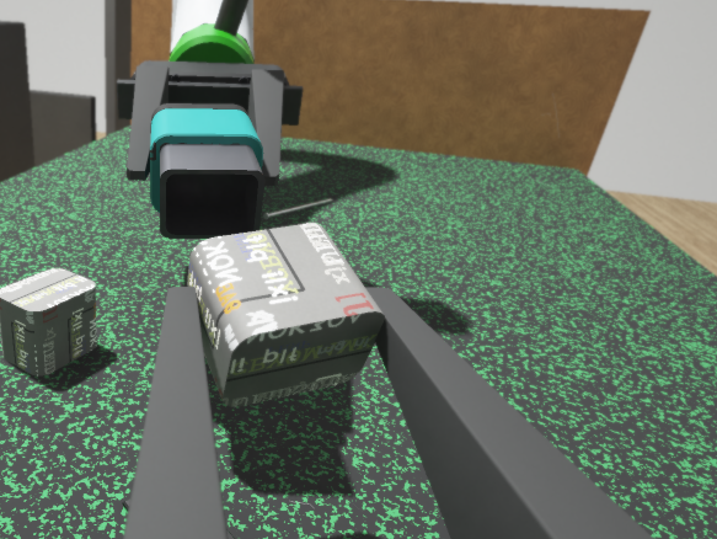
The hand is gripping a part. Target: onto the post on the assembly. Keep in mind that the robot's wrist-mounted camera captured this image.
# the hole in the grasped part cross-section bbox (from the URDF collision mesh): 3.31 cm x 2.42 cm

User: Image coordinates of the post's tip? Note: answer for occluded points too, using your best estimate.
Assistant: (211, 205)
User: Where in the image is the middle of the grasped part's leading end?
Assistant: (253, 270)
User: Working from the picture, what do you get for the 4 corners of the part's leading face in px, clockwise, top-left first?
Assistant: (191, 239), (329, 219), (305, 295), (183, 316)
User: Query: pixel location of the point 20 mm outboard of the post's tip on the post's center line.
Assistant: (216, 234)
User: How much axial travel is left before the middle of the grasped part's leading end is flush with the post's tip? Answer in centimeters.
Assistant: 3.37 cm
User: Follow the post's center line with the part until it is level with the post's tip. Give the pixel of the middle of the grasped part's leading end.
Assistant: (238, 216)
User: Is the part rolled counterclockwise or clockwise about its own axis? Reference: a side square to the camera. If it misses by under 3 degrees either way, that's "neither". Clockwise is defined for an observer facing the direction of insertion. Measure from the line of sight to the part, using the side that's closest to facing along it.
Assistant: Clockwise
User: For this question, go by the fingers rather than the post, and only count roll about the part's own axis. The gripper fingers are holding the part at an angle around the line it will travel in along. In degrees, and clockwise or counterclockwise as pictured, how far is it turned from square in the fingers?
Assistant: 2 degrees, clockwise
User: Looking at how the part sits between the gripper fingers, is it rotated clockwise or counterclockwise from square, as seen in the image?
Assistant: Clockwise
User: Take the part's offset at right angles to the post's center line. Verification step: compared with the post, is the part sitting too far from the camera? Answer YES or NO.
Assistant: YES
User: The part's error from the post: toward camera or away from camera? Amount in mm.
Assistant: Away from camera, 5.7 mm.
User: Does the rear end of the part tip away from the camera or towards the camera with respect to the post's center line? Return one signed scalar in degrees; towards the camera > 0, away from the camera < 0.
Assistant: -18
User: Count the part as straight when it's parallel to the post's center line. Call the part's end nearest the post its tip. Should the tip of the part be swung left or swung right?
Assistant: It should be swung right.
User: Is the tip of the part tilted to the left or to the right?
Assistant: The tip is tilted to the left.
